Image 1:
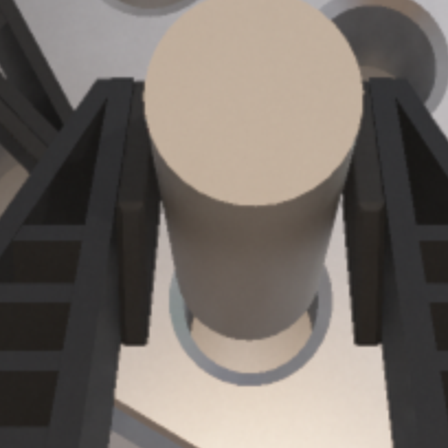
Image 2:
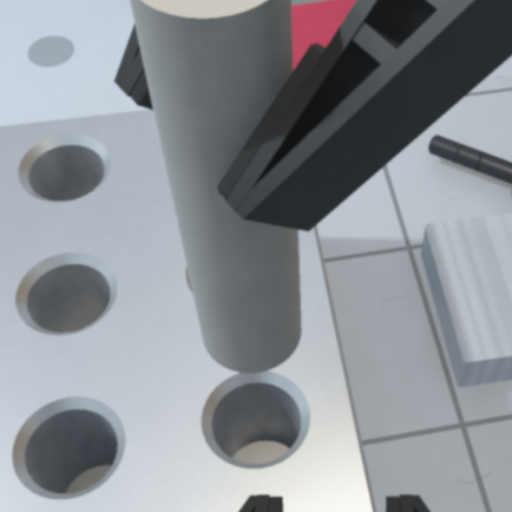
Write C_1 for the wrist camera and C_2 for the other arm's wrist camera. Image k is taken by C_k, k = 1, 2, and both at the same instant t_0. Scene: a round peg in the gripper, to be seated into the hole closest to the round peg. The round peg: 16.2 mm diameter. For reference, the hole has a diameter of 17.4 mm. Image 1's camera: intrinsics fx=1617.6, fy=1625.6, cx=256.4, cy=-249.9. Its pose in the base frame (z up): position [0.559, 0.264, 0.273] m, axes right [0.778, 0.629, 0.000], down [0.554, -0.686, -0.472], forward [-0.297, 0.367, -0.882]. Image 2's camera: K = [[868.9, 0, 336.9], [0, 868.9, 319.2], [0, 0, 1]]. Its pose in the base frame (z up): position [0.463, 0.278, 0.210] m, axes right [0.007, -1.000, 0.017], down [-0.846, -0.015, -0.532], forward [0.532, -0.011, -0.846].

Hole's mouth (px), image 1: (250, 298)
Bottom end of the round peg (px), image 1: (248, 263)
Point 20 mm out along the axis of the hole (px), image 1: (250, 268)
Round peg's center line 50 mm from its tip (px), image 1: (251, 151)
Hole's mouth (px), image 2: (255, 417)
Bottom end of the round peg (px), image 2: (252, 330)
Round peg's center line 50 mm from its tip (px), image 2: (223, 97)
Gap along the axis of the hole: 31 mm
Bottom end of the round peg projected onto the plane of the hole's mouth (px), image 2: (262, 414)
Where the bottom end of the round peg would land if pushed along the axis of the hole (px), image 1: (249, 310)

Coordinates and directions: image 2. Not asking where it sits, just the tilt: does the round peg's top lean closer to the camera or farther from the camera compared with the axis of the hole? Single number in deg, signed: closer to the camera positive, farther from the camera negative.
-1

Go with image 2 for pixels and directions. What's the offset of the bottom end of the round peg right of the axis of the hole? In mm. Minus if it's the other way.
1

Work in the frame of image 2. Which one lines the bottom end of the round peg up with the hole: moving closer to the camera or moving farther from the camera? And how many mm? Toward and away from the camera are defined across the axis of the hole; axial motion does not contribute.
Closer, 1 mm

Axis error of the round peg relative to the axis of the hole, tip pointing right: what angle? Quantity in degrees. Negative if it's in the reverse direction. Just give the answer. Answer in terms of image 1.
-1
